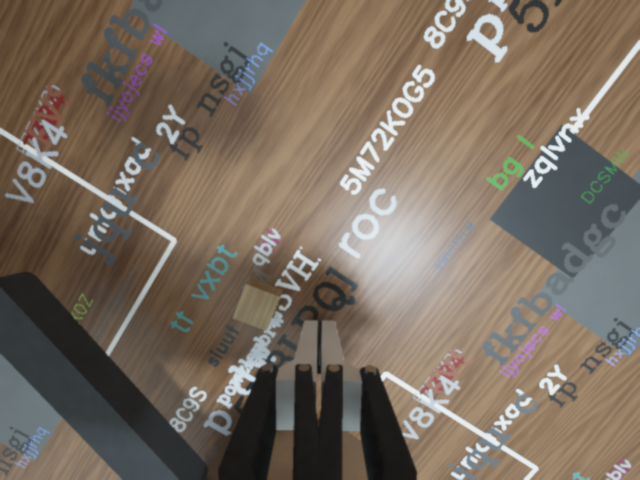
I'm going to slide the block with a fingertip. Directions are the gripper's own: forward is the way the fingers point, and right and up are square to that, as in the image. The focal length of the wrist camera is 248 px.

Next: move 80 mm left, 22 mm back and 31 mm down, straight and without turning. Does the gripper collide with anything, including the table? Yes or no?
Yes
